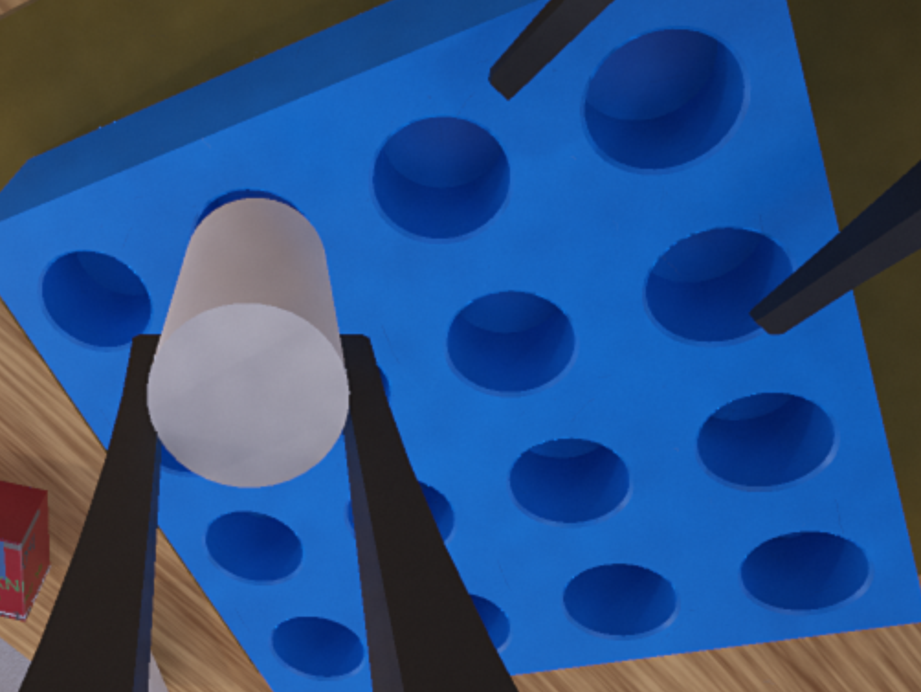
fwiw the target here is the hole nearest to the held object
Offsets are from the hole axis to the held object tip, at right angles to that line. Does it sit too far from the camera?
No.

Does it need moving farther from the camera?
Yes.

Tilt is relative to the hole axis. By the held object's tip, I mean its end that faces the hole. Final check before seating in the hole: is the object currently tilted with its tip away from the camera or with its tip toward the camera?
It is tilted with its tip 16.4° away from the camera.

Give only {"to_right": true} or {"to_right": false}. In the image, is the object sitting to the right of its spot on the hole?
{"to_right": true}

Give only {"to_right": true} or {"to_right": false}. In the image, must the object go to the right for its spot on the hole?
{"to_right": false}

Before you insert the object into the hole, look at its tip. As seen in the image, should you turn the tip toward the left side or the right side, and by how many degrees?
The right side, 4.4 degrees

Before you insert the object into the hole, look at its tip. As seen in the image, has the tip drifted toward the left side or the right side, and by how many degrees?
The left side, 4.4 degrees
